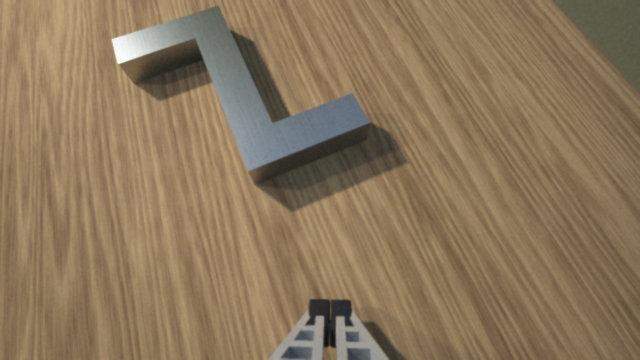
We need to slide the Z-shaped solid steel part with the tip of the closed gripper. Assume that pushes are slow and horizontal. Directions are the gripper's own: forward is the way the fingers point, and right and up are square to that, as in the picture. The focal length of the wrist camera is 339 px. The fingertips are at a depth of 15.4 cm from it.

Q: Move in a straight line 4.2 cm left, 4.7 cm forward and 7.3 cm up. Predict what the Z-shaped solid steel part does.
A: It slides along with almost no turn.

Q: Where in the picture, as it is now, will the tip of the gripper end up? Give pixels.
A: (257, 141)

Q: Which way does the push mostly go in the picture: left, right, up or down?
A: up

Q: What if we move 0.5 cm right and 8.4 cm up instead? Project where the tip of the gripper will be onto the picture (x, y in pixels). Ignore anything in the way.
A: (344, 118)
